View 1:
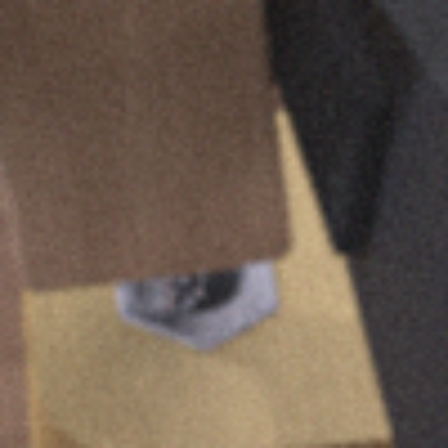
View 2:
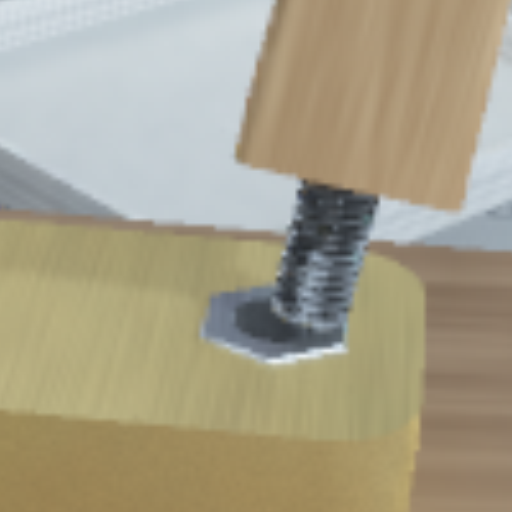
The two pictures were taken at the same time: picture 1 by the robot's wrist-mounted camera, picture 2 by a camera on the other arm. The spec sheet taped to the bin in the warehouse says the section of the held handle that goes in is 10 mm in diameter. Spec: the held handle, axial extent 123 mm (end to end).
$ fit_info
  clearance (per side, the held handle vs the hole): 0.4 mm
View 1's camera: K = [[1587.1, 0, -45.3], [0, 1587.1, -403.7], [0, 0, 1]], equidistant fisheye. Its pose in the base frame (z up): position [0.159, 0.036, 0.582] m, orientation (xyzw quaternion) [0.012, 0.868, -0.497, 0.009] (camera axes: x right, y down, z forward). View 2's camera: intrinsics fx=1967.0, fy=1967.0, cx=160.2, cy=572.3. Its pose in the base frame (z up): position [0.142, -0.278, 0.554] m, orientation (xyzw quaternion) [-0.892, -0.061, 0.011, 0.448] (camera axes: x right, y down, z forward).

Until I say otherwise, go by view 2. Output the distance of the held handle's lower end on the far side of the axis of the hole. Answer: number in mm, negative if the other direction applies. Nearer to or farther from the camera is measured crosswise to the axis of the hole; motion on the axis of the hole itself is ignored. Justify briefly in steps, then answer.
View 2: tip at [308, 312], hole at [275, 319]
View 1: tip at [162, 278], hole at [196, 273]
Let g be the gap along the axis, d the offset away from view 2's camera, and s the offset to the right in view 2
s ≈ 3.9 mm
In view 2 it looks 1.2 mm out along the axis: 0.87 g + 0.49 d = 1.2
In view 1 it looks -1.0 mm out along the axis: 0.58 g - 0.79 d - 0.2 s = -1.0
Solving: g = 0.9 mm, d = 0.9 mm
Answer: 0.9
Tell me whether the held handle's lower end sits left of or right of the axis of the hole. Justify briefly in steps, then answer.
Tip at [308, 312], hole at [275, 319]
Gap along the axis ≈ 0.9 mm
Pushed straight in, it lands at [307, 318]
Its miss has a component of 32.2 px right
Scale that way ≈ 8.17 px/mm
Offset = 32.2 / 8.17 = 3.9 mm
Answer: right
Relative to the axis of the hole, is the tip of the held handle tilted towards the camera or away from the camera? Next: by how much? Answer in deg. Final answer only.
towards, 3 degrees
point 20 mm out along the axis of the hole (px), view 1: [212, 161]
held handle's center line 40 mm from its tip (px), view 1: [128, 55]
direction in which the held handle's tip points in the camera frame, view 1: [0.17, 0.82, 0.55]
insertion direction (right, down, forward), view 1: [0.03, 0.86, 0.51]
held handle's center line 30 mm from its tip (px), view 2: [368, 79]
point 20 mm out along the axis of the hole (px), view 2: [287, 168]
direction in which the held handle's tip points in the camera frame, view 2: [-0.19, 0.81, 0.56]
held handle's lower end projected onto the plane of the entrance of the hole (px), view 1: [162, 283]
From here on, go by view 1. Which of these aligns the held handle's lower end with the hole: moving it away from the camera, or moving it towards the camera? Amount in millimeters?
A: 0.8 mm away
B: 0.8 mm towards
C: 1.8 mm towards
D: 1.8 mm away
D
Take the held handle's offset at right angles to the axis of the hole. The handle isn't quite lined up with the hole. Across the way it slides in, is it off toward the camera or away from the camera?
toward
